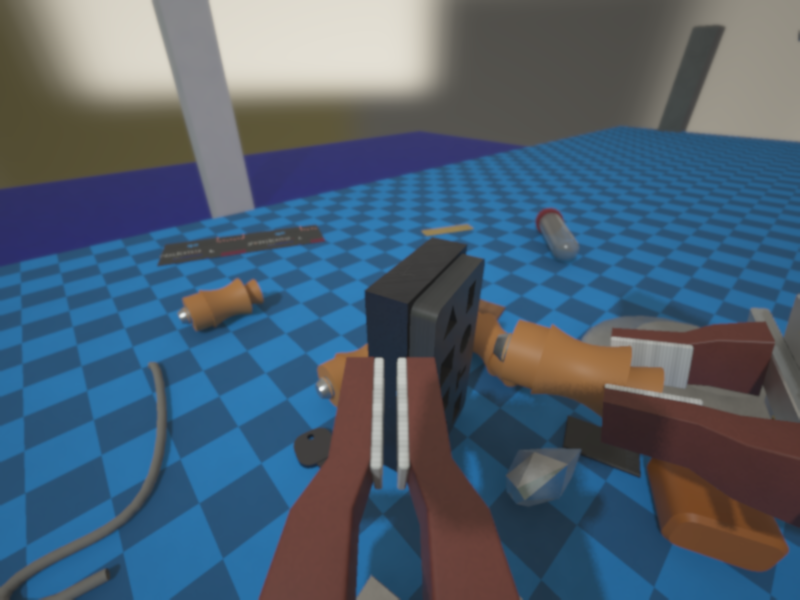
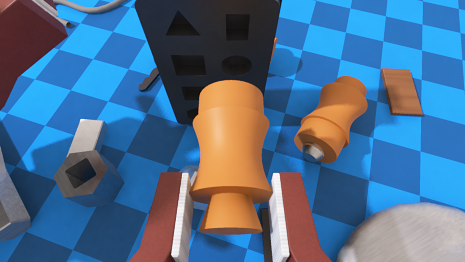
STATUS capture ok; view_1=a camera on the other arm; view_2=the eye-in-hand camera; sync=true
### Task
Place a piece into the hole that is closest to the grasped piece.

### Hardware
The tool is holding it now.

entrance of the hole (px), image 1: [465, 338]
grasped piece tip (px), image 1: [496, 344]
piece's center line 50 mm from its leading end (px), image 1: [617, 383]
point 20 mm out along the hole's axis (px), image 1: [505, 352]
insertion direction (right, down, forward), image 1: [-0.86, -0.26, 0.43]
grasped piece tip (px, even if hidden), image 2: [231, 86]
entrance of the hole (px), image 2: [236, 66]
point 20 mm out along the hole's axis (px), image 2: [236, 100]
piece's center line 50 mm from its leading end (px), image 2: [230, 195]
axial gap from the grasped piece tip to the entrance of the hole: 15.5 mm
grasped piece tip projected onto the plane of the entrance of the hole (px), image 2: [231, 59]
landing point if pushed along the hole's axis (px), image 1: [464, 334]
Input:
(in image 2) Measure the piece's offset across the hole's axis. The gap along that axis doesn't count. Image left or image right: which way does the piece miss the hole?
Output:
Image left
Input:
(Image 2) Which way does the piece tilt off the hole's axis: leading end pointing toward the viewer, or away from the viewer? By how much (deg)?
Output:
0°
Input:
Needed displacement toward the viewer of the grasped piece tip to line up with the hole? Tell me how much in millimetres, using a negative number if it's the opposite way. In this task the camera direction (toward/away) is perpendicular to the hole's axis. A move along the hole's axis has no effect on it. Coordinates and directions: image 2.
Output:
-4.8
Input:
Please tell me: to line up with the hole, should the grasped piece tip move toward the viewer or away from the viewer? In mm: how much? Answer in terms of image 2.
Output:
away, 4.8 mm
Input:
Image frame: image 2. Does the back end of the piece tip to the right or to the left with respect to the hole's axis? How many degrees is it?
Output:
0°
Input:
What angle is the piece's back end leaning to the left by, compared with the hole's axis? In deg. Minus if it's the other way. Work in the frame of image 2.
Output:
0
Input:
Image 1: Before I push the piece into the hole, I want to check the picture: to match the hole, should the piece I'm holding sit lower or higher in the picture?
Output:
lower
